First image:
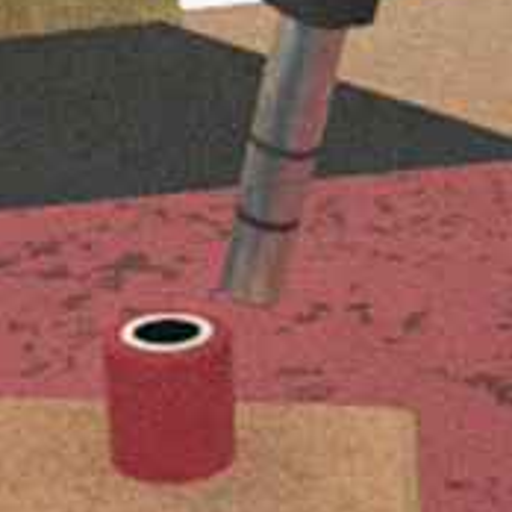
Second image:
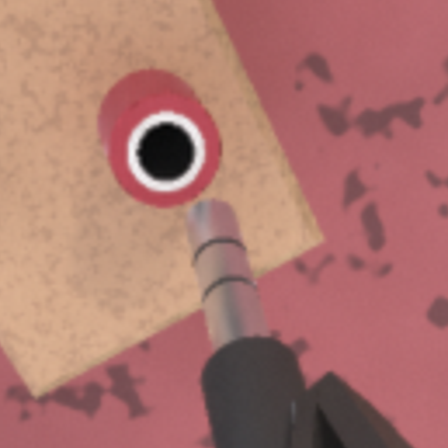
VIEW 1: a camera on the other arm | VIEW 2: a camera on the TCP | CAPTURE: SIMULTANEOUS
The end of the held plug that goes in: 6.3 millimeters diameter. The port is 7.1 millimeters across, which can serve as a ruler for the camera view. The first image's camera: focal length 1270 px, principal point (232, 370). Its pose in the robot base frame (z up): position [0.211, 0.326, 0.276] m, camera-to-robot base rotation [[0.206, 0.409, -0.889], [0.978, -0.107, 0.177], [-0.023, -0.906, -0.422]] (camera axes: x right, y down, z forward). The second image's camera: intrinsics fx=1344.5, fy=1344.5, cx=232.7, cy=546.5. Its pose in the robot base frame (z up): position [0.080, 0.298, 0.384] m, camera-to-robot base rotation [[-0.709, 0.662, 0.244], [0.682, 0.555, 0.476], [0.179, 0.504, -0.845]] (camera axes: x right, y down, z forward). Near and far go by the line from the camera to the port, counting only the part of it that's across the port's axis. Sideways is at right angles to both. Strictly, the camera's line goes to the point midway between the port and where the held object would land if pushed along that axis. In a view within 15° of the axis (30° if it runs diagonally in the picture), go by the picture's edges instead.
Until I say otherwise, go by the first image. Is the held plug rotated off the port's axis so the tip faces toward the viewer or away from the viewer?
away

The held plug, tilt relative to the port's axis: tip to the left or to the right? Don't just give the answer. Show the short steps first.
Tip at (248, 294)
20 mm back along its center line: (291, 110)
If it were straight, that would be at (244, 96)
The difference has a component of 45.4 px to the right
At about 10.78 px/mm, that's 45.4 / 10.78 = 4.2 mm
Its rear end leans asin(4.2 / 20) = 12° that way, so its tip points to the left
Answer: left
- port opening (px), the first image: (167, 331)
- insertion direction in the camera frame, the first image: [0.02, 0.91, 0.42]
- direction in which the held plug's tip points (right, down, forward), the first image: [-0.19, 0.81, 0.55]
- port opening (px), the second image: (166, 152)
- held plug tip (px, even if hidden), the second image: (209, 217)
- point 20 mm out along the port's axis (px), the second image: (192, 200)
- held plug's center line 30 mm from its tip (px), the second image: (250, 376)
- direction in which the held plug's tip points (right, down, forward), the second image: [-0.15, -0.72, 0.68]
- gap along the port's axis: 3.8 mm
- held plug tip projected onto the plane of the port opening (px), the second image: (204, 208)
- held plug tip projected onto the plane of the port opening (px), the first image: (248, 329)
